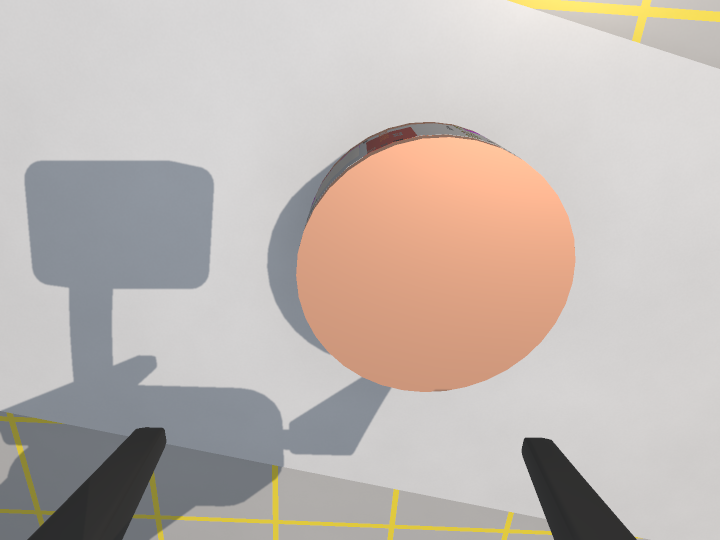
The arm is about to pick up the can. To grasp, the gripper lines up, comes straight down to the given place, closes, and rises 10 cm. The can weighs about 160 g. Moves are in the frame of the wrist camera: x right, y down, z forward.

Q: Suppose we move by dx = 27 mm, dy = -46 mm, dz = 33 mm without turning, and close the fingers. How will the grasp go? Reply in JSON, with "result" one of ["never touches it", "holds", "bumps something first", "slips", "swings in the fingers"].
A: {"result": "holds"}

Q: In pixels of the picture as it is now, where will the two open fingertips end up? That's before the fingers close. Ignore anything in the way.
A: (288, 259) and (569, 269)

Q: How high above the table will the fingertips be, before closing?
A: 24 mm

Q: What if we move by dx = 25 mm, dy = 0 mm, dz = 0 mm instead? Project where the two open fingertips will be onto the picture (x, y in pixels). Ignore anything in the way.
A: (264, 435) and (619, 444)
